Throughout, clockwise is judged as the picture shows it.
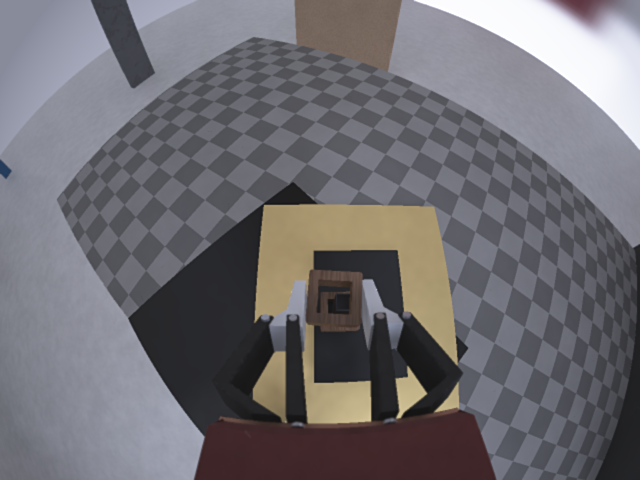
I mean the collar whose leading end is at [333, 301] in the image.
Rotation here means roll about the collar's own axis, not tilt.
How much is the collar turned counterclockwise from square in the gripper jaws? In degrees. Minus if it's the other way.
-4
